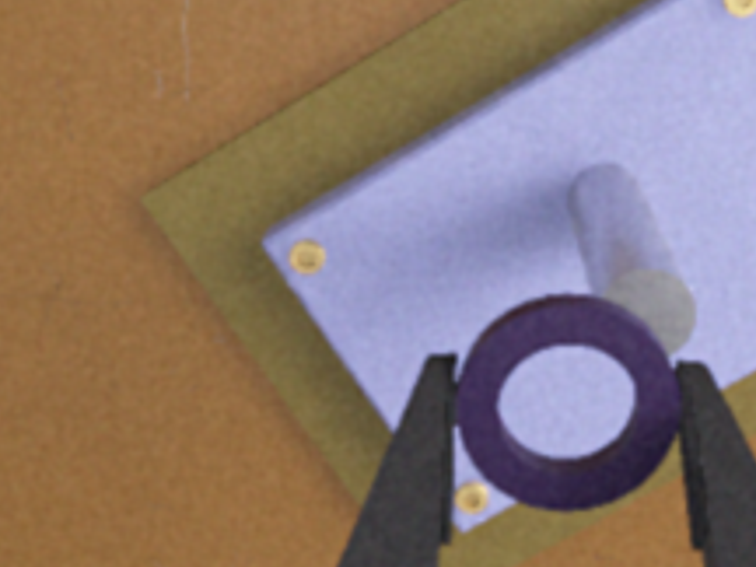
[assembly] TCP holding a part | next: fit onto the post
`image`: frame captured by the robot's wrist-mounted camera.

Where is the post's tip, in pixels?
(647, 316)
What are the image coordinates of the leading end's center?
(565, 395)
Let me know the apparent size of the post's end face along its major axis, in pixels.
101 px
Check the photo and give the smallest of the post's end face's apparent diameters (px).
93 px
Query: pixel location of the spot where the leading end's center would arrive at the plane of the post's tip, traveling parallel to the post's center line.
(553, 320)
